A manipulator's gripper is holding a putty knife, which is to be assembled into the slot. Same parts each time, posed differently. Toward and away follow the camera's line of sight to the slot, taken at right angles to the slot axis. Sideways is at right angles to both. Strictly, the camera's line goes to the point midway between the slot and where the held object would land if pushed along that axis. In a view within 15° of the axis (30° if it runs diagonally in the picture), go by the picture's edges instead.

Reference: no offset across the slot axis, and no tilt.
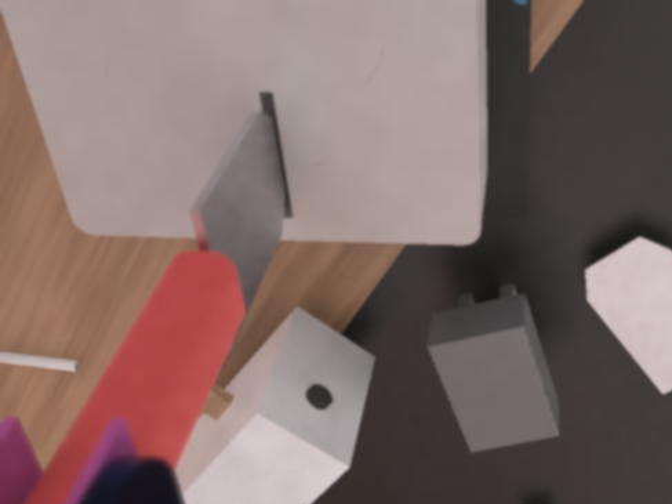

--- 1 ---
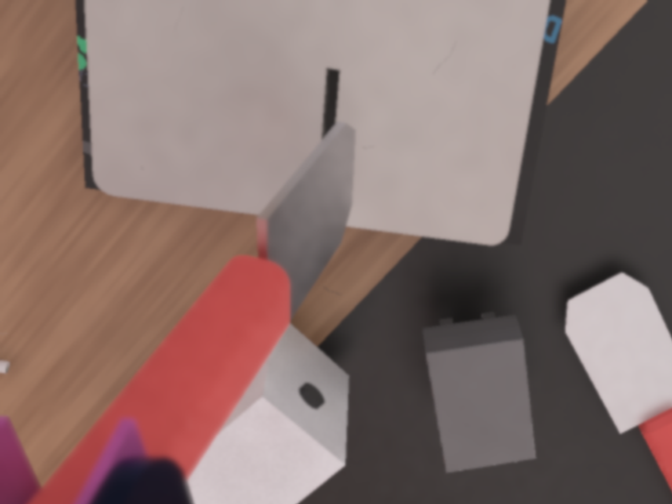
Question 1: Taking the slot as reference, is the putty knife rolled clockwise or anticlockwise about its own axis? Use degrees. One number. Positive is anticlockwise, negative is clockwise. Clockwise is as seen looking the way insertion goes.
1
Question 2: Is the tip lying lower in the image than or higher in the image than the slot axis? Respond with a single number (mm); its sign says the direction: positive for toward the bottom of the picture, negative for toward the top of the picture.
4.5

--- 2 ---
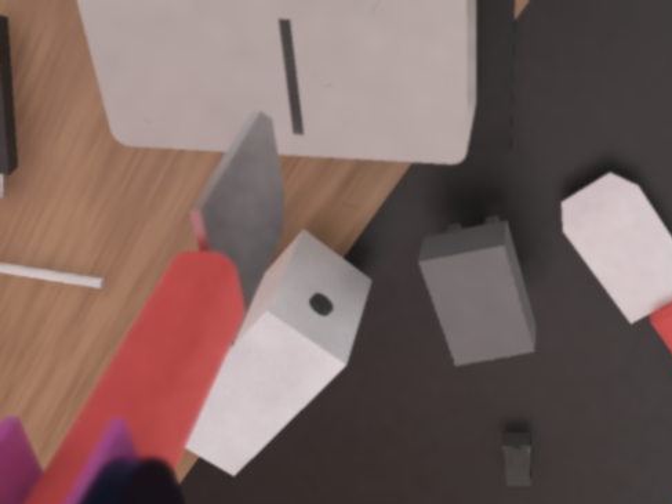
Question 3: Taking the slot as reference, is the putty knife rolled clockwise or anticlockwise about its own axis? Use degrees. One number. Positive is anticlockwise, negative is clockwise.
1

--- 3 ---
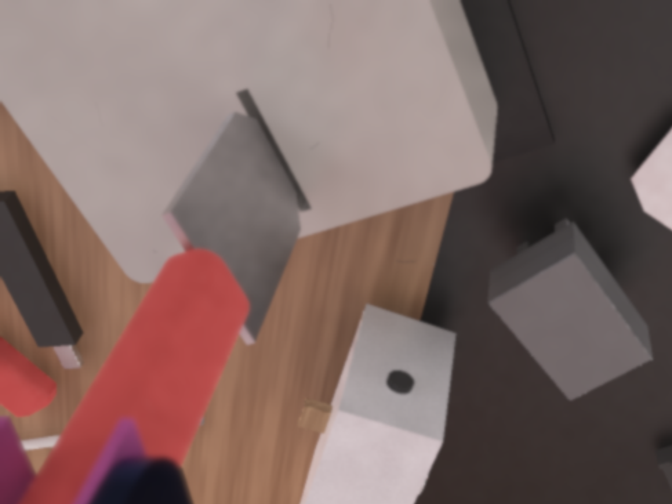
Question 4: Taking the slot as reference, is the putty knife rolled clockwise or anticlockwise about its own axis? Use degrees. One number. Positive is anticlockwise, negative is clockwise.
0
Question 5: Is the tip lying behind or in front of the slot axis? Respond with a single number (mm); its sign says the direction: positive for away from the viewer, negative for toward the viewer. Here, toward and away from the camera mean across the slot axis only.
0.2

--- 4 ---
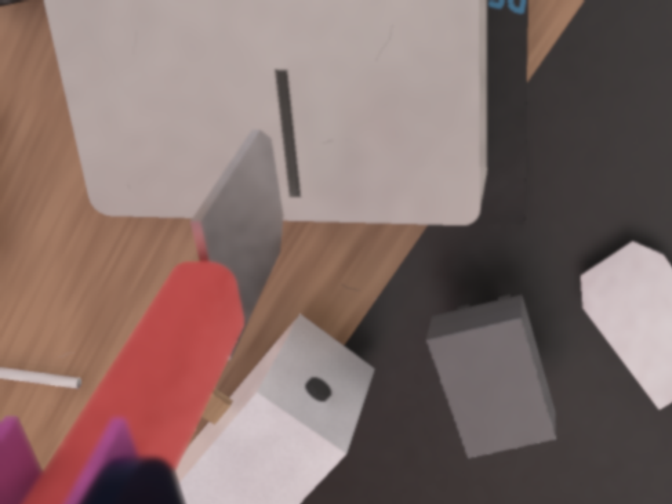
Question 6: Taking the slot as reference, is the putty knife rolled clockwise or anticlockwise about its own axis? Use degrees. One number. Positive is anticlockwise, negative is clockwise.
0
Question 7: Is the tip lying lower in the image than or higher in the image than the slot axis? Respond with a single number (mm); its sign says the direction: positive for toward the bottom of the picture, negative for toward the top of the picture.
5.5

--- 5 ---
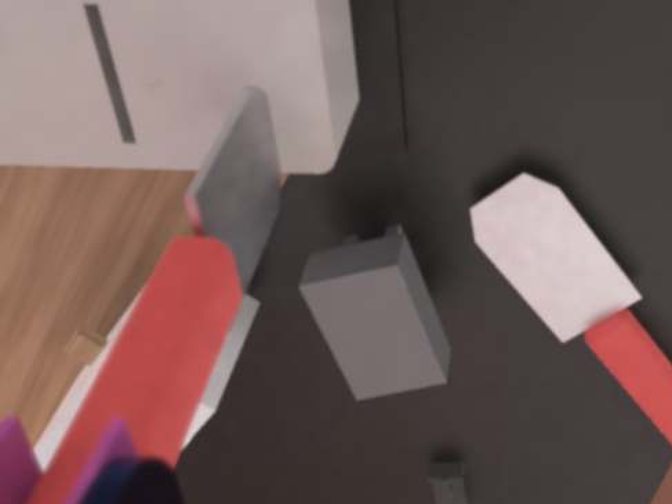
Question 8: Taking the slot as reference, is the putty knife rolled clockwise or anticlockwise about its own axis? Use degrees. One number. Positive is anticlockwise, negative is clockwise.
0
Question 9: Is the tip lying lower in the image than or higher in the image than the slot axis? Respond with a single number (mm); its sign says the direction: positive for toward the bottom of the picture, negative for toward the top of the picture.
10.6

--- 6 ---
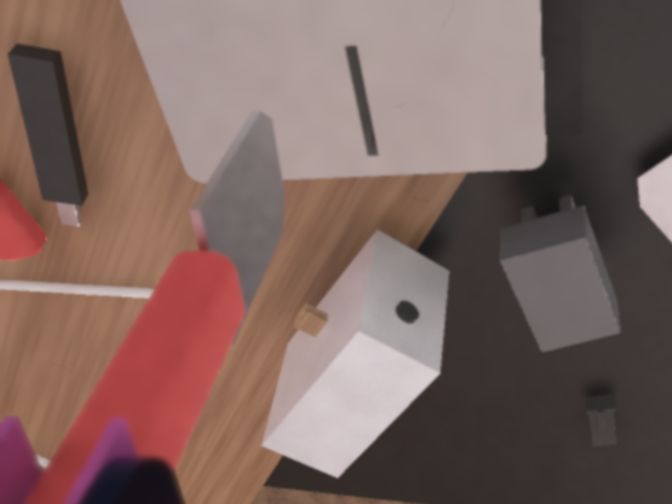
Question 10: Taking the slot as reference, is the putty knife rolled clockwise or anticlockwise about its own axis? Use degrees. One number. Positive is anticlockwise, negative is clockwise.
-4

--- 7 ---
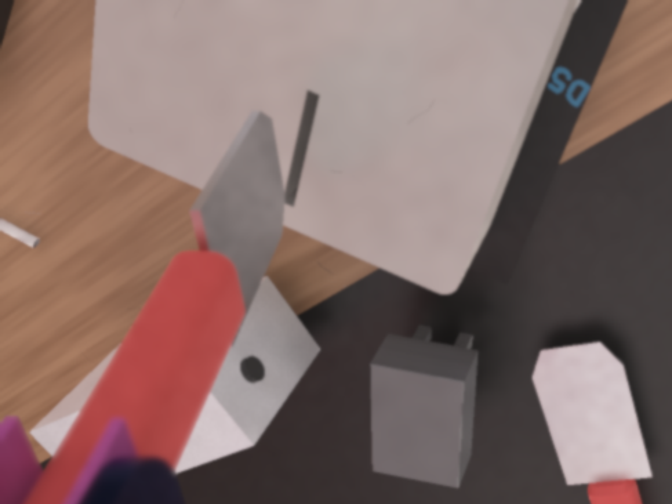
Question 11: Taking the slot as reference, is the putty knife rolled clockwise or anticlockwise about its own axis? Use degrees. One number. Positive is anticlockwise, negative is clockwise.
20
